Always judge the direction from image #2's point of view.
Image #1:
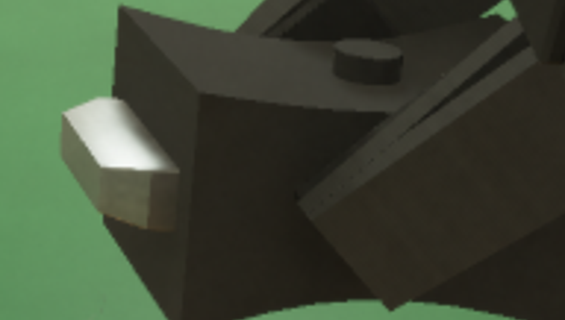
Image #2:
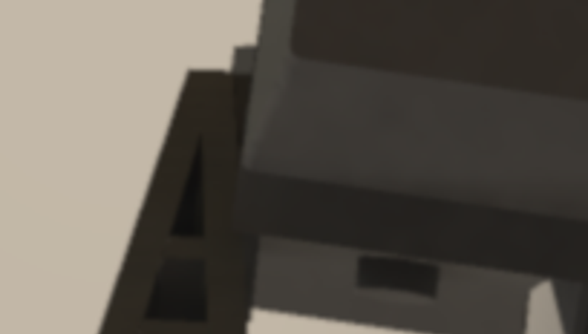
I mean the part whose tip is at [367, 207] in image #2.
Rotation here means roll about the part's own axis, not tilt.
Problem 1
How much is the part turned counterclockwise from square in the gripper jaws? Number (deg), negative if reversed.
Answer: -5
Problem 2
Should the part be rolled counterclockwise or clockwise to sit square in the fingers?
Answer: Counterclockwise
